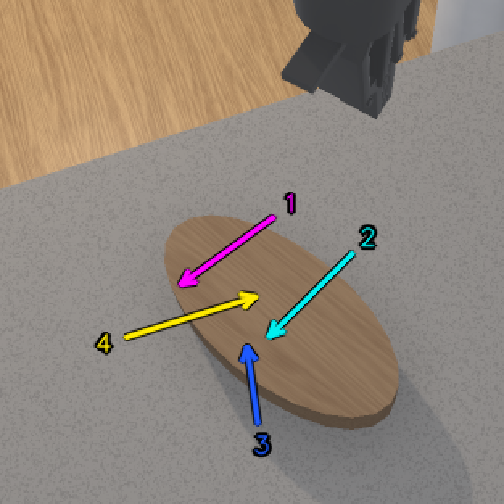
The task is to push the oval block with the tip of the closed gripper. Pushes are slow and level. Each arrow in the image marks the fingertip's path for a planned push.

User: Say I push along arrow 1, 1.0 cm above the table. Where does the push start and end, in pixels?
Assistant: From (272, 217) to (181, 284)

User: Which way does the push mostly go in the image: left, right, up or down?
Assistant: left

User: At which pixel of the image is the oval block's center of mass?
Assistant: (280, 320)

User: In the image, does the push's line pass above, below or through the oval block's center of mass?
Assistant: Above it

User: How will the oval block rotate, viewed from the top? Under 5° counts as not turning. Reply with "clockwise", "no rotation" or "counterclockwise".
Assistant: counterclockwise
